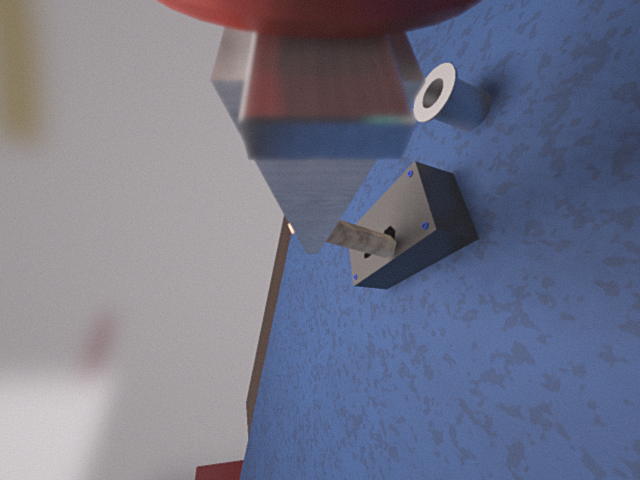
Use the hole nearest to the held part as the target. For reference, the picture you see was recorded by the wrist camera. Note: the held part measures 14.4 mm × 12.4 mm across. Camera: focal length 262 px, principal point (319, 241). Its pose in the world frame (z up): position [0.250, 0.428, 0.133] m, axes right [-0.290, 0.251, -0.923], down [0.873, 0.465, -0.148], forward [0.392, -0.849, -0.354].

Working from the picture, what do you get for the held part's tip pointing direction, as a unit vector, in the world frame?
[0.14, -0.10, -0.99]
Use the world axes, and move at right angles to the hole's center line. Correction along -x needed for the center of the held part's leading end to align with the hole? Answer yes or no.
Yes
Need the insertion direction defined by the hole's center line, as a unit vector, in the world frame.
[0.00, 0.00, -1.00]
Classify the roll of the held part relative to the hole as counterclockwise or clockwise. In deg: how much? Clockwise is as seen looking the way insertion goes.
0 degrees
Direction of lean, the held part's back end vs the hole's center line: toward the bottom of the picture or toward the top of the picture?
Up
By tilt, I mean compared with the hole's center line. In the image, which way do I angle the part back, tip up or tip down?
Tip up
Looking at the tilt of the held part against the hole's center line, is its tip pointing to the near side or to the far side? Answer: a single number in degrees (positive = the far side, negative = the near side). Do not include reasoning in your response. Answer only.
8
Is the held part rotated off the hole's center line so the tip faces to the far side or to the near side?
Far side
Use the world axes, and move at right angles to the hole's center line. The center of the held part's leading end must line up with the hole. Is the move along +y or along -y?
-y
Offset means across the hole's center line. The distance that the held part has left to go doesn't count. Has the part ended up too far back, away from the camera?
No
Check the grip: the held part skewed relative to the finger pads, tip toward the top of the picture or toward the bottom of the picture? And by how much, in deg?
0 degrees
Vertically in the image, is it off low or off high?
Low
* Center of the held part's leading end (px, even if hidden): (388, 247)
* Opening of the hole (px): (388, 236)
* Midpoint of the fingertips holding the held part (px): (311, 232)
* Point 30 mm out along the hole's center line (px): (348, 228)
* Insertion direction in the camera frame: [0.92, 0.15, 0.35]
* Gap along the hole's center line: 2.3 mm
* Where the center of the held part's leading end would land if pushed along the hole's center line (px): (391, 247)
